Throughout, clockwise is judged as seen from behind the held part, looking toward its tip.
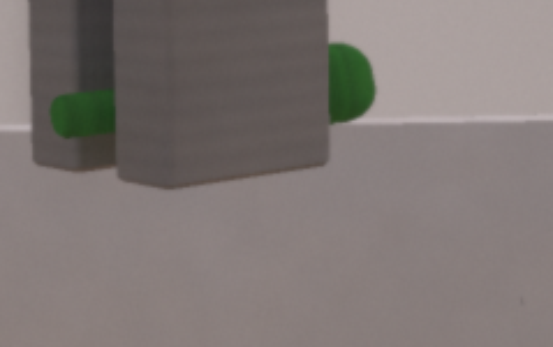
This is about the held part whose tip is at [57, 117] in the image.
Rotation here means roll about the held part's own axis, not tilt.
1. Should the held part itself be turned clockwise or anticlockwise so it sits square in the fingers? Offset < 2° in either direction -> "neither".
Anticlockwise
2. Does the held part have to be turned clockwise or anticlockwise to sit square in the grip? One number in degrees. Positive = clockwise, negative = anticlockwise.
-12.8
